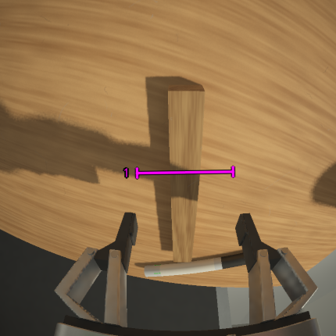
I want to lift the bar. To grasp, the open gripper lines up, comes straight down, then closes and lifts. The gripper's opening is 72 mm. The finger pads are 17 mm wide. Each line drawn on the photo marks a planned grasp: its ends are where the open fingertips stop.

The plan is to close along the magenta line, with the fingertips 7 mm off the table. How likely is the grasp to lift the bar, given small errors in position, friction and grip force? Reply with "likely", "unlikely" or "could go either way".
likely
